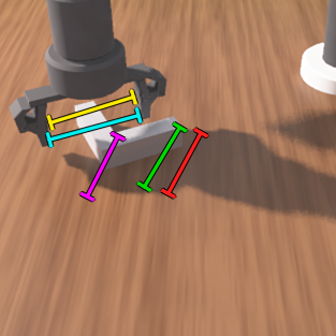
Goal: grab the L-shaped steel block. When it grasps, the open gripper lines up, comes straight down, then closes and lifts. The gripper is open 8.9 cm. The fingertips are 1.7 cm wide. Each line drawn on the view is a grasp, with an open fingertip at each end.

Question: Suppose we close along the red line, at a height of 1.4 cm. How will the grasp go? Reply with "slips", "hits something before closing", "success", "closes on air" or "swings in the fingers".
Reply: closes on air
